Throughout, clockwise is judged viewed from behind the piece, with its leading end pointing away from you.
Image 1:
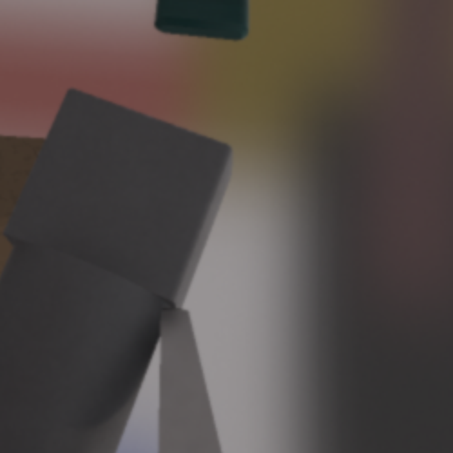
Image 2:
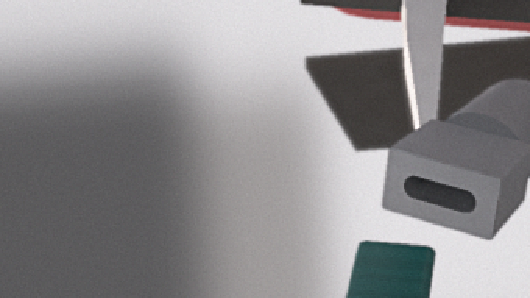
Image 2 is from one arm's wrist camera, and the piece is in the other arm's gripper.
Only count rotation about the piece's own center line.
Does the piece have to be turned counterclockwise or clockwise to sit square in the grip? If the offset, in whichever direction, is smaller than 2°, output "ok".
Clockwise

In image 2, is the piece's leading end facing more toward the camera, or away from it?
Toward
